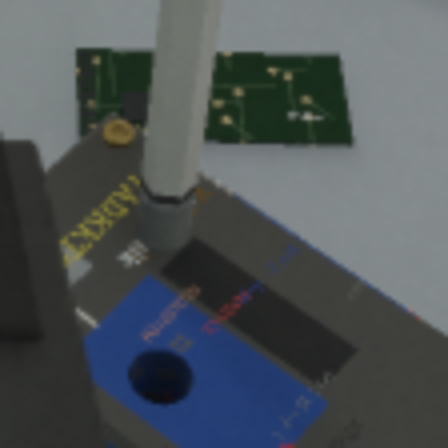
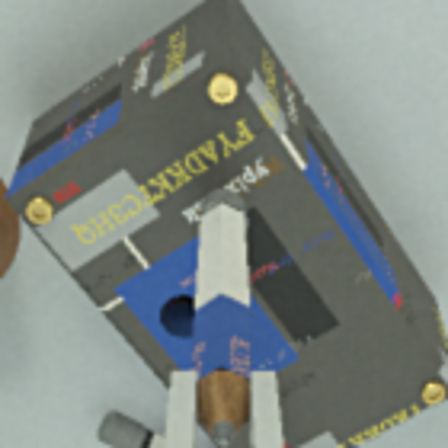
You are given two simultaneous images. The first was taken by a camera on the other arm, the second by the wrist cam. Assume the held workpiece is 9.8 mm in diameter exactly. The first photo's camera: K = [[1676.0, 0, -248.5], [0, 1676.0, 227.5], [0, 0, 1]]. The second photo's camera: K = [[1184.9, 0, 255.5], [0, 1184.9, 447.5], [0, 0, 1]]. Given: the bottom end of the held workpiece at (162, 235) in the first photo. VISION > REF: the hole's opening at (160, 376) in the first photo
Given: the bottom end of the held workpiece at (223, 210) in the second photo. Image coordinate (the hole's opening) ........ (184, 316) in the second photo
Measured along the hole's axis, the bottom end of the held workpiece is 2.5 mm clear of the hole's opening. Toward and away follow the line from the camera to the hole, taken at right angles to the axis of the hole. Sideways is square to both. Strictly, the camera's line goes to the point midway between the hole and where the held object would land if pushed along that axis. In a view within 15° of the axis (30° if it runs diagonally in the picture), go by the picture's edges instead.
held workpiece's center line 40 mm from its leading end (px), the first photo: (183, 63)
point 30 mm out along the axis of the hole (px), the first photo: (189, 283)
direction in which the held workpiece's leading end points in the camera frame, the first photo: [0.08, 0.72, 0.69]
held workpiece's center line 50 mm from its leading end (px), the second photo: (223, 279)
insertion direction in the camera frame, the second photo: [-0.02, -0.59, 0.81]
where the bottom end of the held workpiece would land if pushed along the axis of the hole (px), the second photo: (223, 205)
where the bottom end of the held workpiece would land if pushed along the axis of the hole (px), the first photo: (160, 242)
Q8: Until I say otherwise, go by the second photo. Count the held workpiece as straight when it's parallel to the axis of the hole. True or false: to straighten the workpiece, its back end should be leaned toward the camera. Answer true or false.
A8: false
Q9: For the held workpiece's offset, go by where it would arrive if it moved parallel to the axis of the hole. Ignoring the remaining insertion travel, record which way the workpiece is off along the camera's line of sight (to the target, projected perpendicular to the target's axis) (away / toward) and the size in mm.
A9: Toward, 27.5 mm
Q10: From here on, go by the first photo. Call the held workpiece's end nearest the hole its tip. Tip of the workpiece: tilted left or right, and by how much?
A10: Right by 6°
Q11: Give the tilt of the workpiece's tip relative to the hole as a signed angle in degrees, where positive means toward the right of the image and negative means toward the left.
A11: +6°
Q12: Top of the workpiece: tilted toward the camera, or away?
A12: Away
